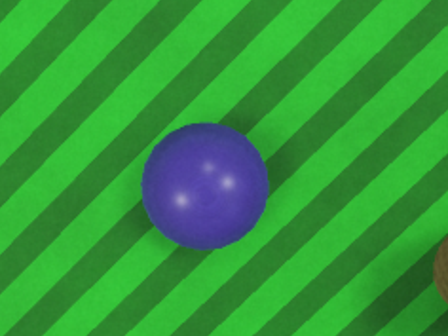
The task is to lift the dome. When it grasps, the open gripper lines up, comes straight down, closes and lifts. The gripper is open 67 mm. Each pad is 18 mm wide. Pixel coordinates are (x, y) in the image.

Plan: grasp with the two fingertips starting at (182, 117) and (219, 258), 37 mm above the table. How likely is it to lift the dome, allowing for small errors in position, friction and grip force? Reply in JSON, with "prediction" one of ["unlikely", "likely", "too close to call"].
{"prediction": "unlikely"}
